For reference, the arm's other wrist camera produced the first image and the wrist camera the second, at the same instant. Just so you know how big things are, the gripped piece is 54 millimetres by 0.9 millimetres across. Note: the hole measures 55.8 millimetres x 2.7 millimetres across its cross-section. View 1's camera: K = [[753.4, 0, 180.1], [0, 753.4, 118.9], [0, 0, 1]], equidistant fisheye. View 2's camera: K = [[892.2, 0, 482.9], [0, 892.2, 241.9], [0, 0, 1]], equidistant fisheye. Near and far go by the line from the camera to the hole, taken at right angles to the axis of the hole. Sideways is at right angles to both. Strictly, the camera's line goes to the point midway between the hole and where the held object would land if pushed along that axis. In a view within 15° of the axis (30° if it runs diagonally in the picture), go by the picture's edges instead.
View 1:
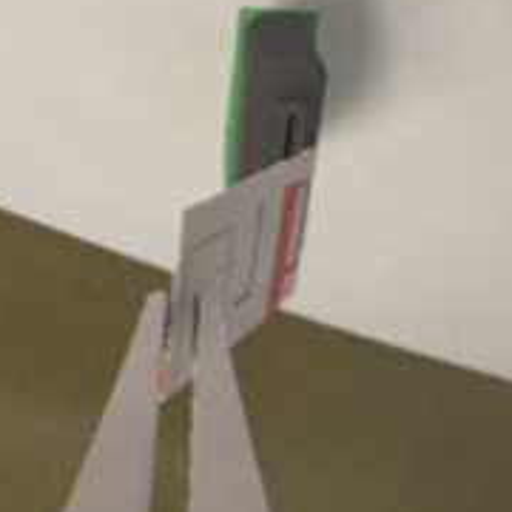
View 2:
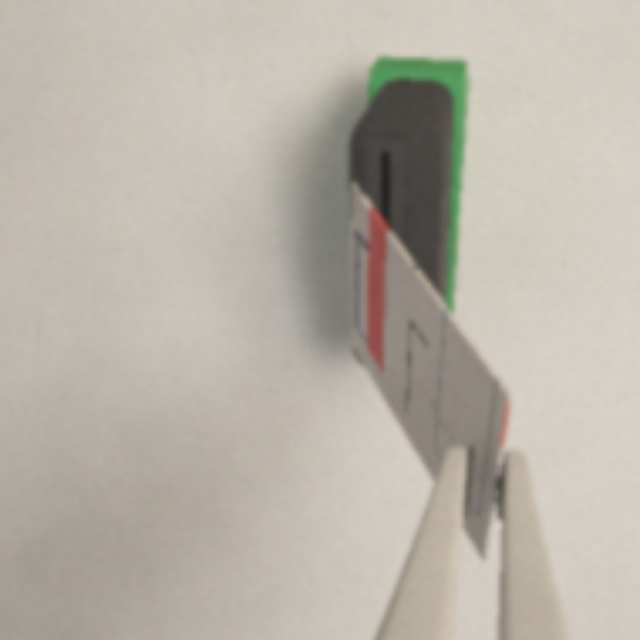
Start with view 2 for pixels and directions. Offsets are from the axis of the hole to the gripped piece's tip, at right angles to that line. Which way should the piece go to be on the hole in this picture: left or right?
right

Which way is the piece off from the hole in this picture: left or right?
left

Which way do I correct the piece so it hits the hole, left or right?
right

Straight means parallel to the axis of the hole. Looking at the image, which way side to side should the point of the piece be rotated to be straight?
Right

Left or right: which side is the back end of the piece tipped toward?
Right
